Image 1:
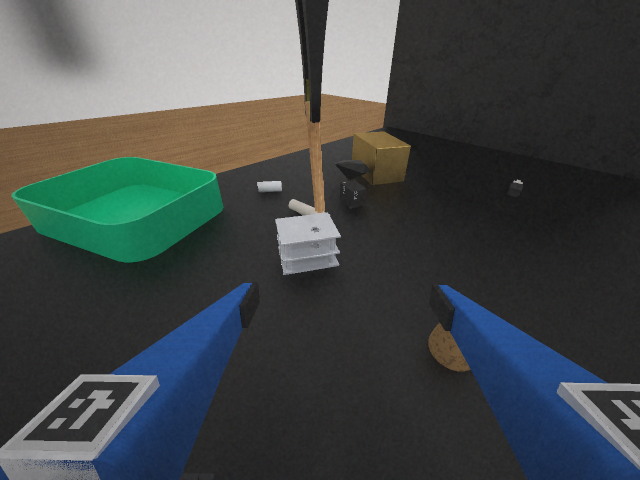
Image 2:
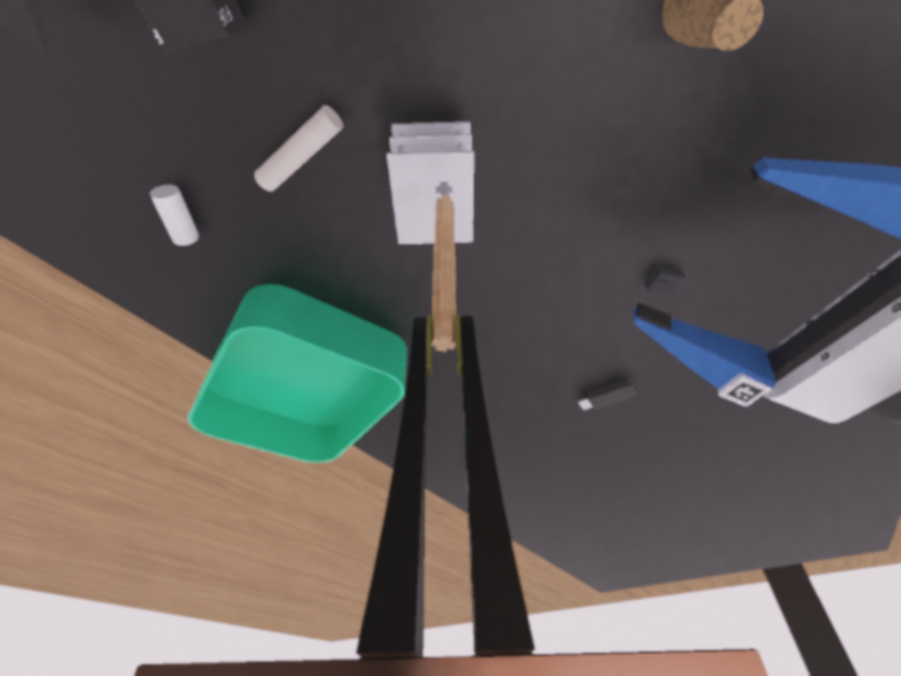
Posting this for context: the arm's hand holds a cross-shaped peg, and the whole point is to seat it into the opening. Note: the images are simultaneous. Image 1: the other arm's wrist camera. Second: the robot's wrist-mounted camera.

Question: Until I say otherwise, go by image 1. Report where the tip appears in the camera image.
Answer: (320, 210)

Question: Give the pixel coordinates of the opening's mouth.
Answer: (315, 229)

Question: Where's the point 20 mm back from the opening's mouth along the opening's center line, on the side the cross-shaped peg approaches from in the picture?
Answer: (315, 208)

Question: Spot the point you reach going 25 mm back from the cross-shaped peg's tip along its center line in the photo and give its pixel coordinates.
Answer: (317, 182)

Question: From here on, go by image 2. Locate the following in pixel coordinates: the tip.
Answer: (444, 202)

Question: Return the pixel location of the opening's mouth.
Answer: (444, 189)

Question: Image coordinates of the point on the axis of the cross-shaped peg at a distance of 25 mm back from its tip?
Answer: (444, 238)

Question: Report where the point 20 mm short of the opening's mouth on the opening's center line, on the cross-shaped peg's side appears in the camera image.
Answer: (444, 212)

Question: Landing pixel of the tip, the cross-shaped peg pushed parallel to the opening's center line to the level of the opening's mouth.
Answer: (444, 182)

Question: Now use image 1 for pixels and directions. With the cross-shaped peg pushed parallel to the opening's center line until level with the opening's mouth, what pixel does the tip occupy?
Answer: (320, 228)

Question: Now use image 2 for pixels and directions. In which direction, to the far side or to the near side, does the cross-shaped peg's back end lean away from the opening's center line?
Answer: Far side

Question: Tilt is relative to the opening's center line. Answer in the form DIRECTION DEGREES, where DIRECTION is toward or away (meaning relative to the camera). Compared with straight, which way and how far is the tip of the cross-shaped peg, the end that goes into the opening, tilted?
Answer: toward 4

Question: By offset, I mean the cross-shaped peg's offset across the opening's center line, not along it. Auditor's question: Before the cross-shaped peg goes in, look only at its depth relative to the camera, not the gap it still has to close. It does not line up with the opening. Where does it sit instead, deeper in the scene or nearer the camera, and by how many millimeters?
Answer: Nearer the camera, 4.0 mm

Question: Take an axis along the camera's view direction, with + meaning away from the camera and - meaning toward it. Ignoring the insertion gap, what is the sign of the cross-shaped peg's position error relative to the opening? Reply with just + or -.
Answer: -

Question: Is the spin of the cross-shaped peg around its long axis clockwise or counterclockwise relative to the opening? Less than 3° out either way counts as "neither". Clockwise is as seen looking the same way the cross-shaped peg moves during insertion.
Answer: Clockwise

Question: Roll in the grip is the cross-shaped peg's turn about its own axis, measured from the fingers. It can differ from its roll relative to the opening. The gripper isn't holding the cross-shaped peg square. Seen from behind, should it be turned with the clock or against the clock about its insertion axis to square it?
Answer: It should be turned against the clock.

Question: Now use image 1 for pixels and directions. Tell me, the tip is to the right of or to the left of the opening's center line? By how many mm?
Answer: 3.9 mm right

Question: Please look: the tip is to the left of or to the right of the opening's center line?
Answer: Right

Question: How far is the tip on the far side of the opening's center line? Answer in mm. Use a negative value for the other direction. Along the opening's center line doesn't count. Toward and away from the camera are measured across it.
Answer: +0.8
